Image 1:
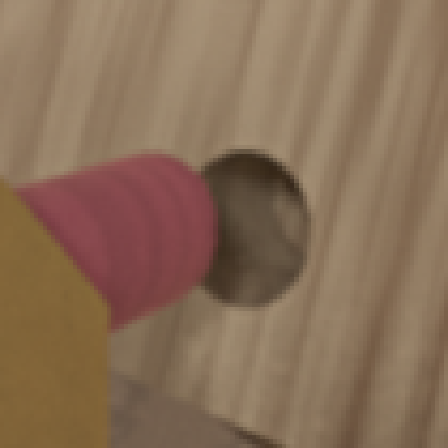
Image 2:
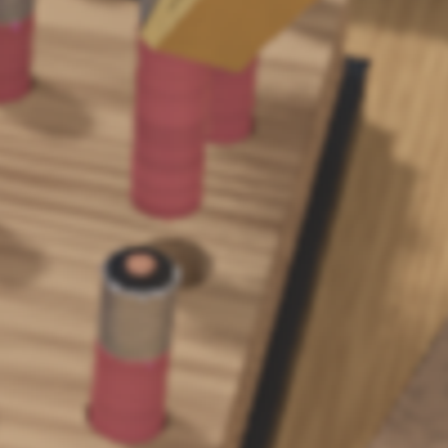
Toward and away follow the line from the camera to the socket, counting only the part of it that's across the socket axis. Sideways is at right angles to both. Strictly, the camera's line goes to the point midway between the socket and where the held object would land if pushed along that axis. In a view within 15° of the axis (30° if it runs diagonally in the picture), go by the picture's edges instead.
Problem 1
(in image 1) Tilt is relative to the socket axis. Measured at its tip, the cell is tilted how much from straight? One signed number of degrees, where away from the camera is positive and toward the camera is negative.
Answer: +3°
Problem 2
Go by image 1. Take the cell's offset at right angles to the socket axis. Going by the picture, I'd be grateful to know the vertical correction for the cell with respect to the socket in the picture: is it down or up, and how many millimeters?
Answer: Down, 2.4 mm
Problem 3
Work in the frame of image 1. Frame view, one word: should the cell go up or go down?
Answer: down
